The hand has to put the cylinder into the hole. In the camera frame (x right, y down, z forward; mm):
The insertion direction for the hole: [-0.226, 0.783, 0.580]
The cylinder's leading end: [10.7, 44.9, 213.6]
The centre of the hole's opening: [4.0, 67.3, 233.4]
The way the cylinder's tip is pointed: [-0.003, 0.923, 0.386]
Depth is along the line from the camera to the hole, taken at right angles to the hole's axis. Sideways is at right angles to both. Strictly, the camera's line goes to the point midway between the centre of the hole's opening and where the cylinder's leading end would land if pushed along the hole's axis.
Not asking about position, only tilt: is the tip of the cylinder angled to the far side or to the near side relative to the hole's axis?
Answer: Near side

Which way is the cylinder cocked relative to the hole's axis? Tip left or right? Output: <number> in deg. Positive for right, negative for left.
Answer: 16

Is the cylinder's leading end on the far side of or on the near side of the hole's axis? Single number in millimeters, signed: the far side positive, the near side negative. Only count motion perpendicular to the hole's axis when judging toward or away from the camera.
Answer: -2.6
